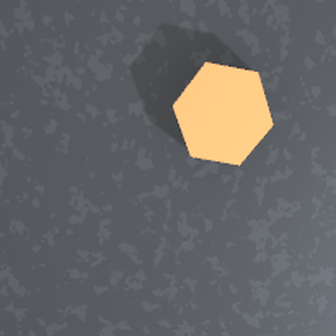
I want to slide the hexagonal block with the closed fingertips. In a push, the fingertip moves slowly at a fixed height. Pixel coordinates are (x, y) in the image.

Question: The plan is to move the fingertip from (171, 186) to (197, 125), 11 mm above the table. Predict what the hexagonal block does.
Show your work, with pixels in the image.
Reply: In the image, it goes mostly up.
The center of mass is at (222, 114).
The push's line passes left of the center of mass.
Pushing up, left of the center of mass, turns it clockwise.
Answer: It slides, and turns clockwise by about 10° (seen from above).
